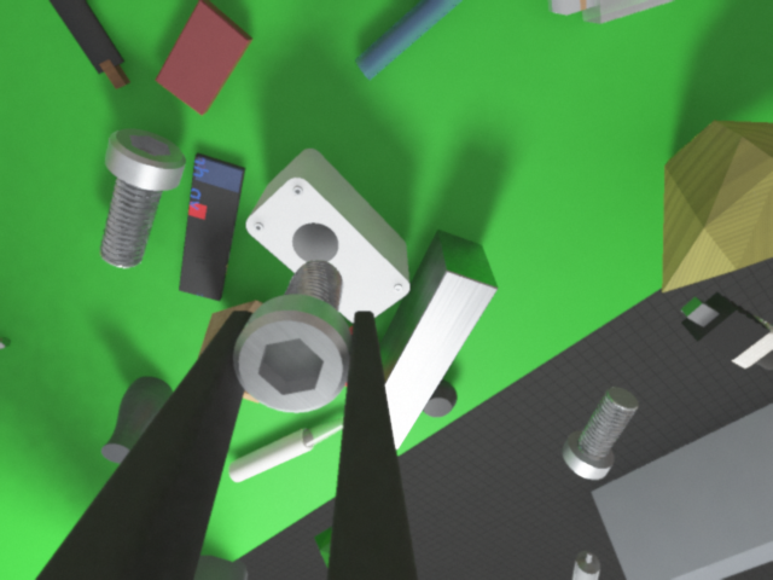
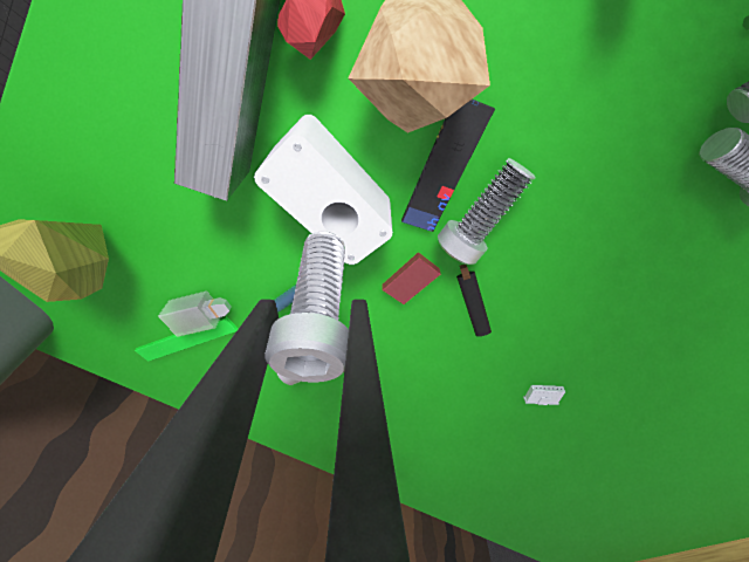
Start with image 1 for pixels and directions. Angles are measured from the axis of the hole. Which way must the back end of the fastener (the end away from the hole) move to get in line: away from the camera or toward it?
Away from the camera
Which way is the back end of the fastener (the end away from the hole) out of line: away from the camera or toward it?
Toward it
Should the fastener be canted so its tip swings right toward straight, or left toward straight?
Left
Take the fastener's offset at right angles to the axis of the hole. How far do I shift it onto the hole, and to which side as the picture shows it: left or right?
4.9 mm to the left
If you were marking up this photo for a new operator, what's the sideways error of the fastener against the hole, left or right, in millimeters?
Right, 4.9 mm
